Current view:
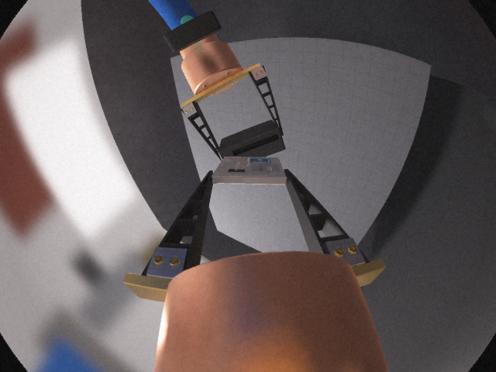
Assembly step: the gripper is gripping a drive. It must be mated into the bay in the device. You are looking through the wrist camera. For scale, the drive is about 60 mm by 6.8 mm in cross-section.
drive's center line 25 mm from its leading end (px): (250, 166)
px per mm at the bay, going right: 0.8

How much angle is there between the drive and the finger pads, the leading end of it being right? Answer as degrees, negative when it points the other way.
+6
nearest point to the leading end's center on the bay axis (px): (258, 155)
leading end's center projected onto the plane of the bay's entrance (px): (249, 148)

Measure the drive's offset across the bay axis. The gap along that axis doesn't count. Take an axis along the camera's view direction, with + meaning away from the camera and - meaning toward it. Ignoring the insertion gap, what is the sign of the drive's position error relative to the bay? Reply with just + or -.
+

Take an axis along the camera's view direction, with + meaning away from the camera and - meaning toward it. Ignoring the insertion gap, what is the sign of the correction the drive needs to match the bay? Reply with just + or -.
-

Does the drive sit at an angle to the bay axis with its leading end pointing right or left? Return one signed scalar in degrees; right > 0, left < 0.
+4

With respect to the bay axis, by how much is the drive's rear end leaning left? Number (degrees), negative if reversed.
+4
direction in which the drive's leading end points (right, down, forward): [0.05, -0.41, 0.91]

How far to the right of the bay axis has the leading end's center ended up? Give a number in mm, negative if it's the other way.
-8.3

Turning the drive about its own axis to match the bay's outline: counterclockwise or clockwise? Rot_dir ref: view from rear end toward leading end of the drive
counterclockwise

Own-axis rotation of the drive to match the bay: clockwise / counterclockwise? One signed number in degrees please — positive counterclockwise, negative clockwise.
+21

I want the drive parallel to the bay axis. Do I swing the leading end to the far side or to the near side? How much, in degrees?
10° to the near side

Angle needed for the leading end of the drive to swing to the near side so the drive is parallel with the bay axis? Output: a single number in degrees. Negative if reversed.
+10

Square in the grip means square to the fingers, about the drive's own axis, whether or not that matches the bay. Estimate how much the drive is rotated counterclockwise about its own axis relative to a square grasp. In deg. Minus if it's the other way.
0
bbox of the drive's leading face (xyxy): [225, 157, 277, 162]
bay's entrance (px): (255, 145)
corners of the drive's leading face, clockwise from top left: (225, 157), (277, 158), (277, 162), (225, 161)
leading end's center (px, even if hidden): (251, 159)

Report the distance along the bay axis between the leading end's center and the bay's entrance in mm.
Unclear at this size: probably 17 to 41 mm. A closer look would settle it.
